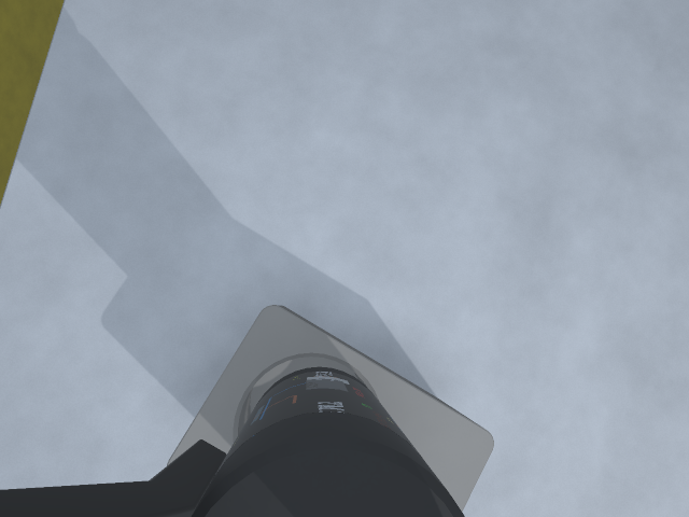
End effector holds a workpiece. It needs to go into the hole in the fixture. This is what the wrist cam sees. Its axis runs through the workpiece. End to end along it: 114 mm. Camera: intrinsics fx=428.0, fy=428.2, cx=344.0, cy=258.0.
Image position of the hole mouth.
(309, 429)
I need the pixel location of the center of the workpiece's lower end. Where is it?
(318, 437)
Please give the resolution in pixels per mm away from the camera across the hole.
2.2
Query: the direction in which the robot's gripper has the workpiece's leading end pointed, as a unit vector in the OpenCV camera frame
[-0.08, 0.12, 0.99]
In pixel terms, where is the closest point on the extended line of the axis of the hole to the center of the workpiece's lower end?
(310, 433)
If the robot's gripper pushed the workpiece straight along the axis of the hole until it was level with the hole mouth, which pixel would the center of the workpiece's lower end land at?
(317, 433)
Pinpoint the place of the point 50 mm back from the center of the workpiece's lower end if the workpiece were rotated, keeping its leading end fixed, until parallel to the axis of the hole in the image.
(325, 483)
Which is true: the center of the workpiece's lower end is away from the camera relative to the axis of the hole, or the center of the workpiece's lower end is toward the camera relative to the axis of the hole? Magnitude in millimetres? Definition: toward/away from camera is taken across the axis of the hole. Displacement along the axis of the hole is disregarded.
away, 2.3 mm
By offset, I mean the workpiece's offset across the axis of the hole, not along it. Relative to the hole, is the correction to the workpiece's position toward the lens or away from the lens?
Toward the lens
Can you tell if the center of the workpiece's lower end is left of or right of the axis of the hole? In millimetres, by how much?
right, 3.1 mm
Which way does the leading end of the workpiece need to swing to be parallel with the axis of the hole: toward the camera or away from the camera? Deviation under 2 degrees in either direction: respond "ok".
ok
